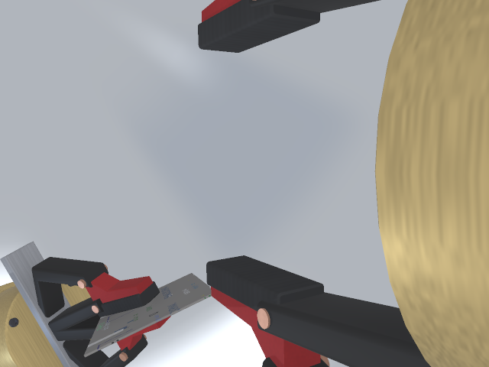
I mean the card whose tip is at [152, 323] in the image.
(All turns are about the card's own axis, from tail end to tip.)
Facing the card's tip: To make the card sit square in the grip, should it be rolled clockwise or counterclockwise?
Counterclockwise

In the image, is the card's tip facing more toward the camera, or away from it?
Toward

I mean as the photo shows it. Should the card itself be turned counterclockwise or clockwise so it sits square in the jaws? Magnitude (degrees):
Counterclockwise, 5.2 degrees
